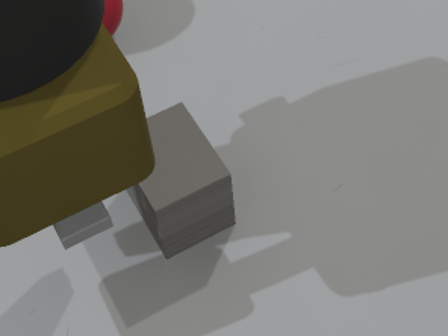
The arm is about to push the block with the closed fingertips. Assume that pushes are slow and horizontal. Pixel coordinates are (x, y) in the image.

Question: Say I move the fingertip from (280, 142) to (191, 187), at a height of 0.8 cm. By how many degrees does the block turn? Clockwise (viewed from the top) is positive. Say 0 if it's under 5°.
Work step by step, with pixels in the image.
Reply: In the image, it goes mostly left.
The center of mass is at (174, 180). Projected to the push's height, it's at (177, 194).
The push's line passes through the center of mass.
Pushing left, through the center of mass, slides it with almost no turn.
Answer: 0
